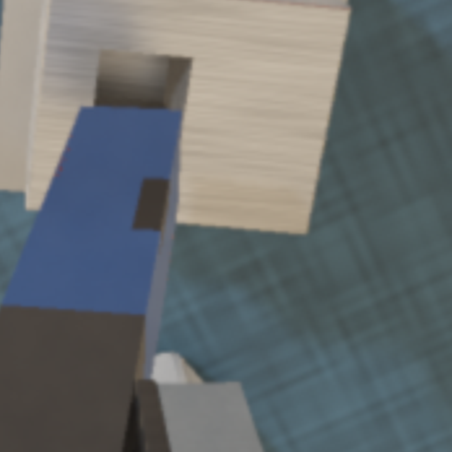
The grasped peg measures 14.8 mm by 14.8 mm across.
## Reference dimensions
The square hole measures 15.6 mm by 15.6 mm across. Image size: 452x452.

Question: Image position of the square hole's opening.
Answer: [140, 98]

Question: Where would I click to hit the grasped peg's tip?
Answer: [130, 154]

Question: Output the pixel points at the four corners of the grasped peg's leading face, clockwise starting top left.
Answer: [80, 105], [182, 110], [178, 202], [81, 197]

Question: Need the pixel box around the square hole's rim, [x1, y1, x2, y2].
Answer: [89, 48, 193, 146]

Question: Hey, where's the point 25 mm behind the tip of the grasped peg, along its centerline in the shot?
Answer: [110, 229]

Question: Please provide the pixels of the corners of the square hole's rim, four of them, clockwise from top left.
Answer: [100, 48], [193, 57], [180, 146], [89, 137]

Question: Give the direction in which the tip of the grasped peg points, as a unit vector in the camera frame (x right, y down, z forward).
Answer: [0.16, -0.42, 0.90]

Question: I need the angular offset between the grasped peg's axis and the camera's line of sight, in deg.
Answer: 24

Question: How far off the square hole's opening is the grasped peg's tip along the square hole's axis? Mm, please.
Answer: 25 mm

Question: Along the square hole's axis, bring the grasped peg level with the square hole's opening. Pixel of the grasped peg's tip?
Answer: [118, 106]

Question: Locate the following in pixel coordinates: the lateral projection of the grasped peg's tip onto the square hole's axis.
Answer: [155, 145]

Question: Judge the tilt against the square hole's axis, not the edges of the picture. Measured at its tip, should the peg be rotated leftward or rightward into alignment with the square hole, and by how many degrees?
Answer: Leftward, 11°

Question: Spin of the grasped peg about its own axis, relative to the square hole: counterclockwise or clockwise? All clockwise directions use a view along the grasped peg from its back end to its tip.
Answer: Counterclockwise

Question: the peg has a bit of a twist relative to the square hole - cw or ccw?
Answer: ccw
